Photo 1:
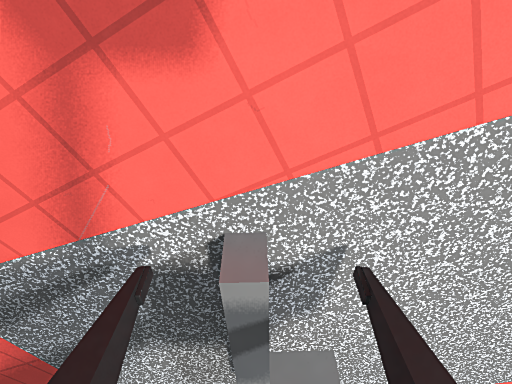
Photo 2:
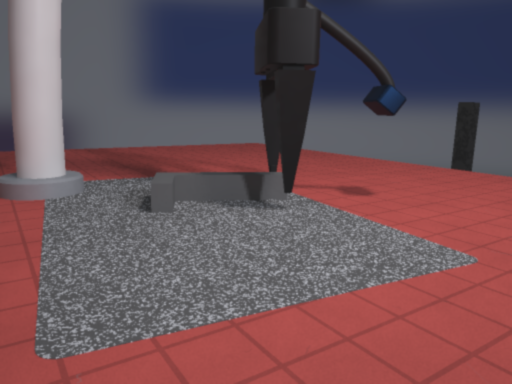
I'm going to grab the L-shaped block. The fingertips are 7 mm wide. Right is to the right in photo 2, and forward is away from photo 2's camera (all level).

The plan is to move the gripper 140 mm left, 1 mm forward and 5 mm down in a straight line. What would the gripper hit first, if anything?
The L-shaped block
